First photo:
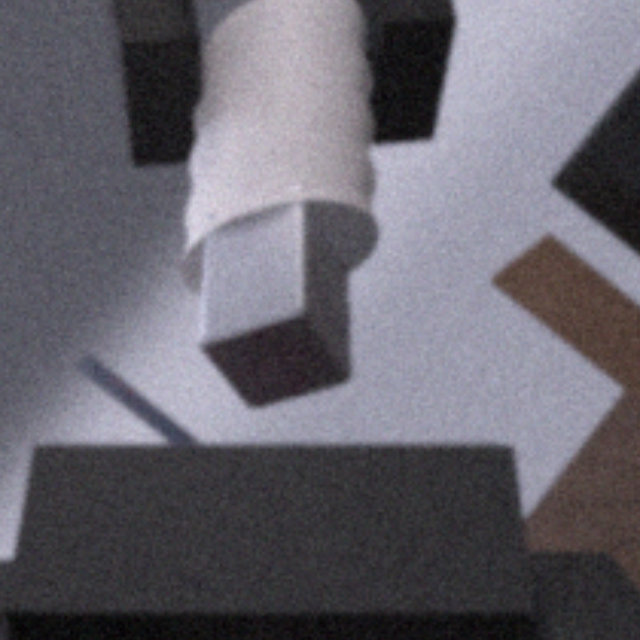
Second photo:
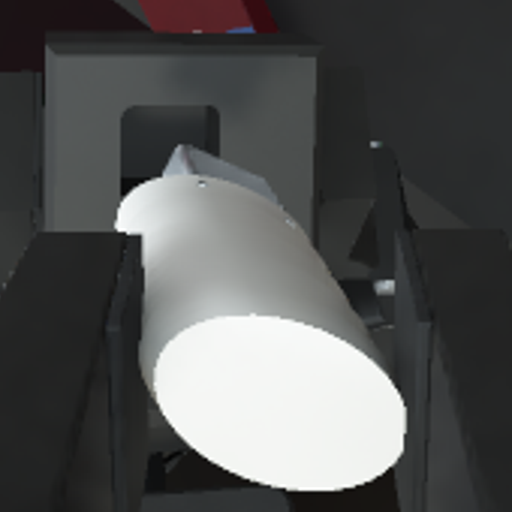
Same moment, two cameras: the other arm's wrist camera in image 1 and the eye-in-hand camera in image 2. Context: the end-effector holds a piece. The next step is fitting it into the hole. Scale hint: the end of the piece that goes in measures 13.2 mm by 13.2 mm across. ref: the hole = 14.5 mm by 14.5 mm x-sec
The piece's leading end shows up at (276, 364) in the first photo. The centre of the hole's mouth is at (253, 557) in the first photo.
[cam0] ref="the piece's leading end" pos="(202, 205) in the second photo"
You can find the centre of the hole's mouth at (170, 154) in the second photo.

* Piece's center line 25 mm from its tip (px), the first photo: (279, 206)
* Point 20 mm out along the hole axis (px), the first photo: (259, 402)
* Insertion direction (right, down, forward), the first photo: [0.00, 0.76, -0.65]
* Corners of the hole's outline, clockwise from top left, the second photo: (121, 105), (220, 105), (218, 201), (120, 203)
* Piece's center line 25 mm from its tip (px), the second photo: (228, 269)
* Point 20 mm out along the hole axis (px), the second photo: (185, 185)
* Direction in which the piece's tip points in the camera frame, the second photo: [-0.22, -0.15, 0.96]
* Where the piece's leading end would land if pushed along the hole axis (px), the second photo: (182, 166)
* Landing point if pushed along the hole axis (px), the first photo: (271, 547)

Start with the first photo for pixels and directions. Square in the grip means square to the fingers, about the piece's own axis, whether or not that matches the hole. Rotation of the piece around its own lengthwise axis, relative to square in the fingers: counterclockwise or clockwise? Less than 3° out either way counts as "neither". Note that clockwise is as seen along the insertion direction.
Clockwise

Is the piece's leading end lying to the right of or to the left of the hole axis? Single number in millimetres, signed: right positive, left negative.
1.7

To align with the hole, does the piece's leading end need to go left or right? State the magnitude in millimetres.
1.7 mm left

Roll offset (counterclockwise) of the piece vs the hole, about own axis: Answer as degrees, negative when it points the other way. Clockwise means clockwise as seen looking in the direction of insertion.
-25

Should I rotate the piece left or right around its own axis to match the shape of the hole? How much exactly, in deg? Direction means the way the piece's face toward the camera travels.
25° right

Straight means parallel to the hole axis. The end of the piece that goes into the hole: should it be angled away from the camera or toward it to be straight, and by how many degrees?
Toward the camera, 2°

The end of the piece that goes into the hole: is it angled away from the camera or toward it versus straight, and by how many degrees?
Away from the camera, 2°

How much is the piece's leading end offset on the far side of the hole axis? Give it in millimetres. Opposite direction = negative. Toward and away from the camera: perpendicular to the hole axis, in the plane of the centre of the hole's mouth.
-2.0

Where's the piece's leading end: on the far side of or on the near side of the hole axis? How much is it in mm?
2.0 mm to the near side
